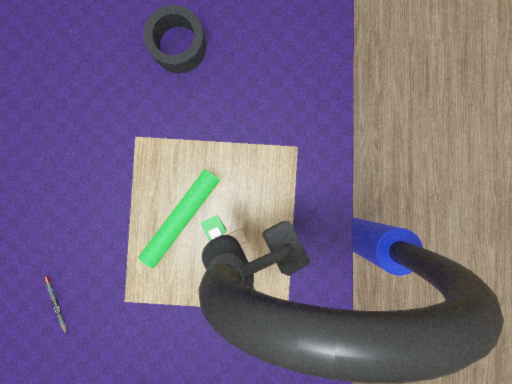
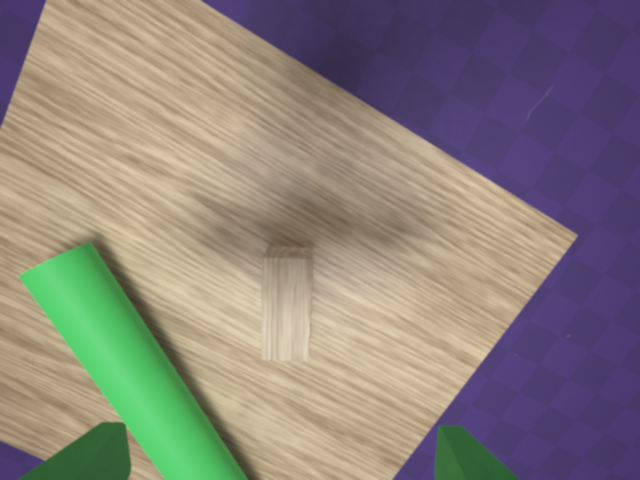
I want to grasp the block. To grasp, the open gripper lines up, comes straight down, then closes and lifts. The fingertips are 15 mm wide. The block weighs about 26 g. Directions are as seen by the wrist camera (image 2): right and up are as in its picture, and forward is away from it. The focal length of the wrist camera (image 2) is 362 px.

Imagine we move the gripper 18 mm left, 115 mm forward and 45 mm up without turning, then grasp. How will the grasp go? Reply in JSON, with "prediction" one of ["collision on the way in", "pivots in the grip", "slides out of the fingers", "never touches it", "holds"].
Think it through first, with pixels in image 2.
Open fingertips: (203, 254) and (340, 255)
Their height above the table: 12 mm
Way in: clear.
The fingers overlap it by 13 mm from their tips.
Width at the pads: 27 mm
Once gripped, the pads press on it head-on.
Weight: about 26 g
Center of mass: (288, 302), 28 mm horizontally from the middle of where it's gripped
The pads can hold that.
Answer: {"prediction": "holds"}
